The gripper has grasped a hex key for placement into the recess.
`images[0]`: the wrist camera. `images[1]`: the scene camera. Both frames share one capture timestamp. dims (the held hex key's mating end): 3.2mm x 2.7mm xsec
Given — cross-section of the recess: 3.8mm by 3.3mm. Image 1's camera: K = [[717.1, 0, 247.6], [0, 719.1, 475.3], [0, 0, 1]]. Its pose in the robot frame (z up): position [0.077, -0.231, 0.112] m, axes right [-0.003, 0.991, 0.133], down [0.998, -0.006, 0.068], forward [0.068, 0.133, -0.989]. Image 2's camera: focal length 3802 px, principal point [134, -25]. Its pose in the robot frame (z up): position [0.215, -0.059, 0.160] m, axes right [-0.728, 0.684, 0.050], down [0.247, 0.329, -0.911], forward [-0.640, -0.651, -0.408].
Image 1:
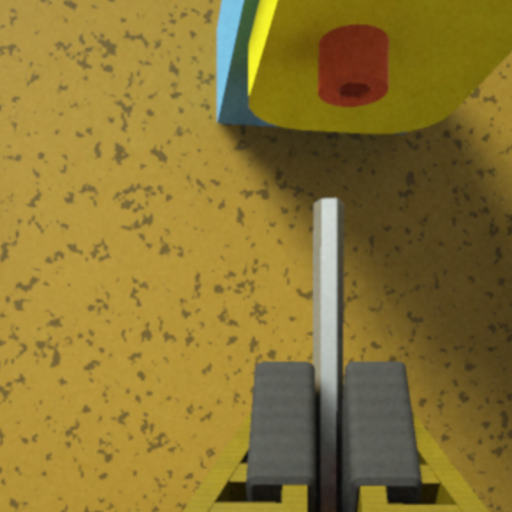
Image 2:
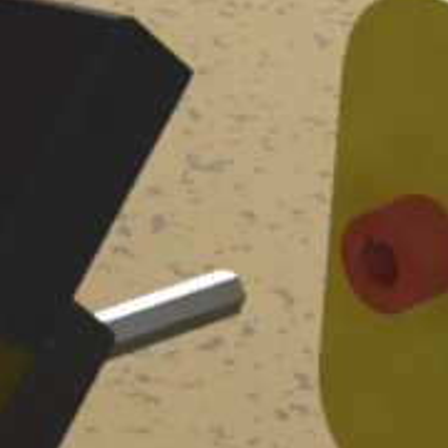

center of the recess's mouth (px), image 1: [352, 91]
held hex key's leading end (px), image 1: [328, 202]
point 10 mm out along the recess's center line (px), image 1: [351, 190]
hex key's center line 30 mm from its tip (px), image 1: [327, 492]
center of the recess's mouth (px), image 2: [378, 264]
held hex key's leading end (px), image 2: [232, 291]
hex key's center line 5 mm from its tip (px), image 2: [178, 310]
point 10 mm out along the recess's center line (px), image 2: [275, 308]
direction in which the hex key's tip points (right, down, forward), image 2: [0.73, -0.19, 0.66]
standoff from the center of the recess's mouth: 12 mm
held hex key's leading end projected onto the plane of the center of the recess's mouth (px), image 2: [351, 241]
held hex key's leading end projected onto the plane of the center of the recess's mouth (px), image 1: [329, 86]
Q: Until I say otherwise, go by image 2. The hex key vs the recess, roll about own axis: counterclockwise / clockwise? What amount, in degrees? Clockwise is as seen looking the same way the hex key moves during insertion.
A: counterclockwise, 11.9°
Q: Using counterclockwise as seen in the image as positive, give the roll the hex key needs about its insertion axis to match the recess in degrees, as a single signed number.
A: -11.9
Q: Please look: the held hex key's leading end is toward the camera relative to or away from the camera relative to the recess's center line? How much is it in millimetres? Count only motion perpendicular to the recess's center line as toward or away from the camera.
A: away, 2 mm
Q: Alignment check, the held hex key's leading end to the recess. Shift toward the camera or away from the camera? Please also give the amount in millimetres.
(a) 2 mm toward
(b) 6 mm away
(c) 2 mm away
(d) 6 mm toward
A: a
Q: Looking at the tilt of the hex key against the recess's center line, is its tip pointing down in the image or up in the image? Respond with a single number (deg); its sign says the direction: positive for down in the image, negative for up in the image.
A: 2.6
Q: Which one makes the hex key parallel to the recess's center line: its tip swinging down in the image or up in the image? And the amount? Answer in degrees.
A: up, 2.6°
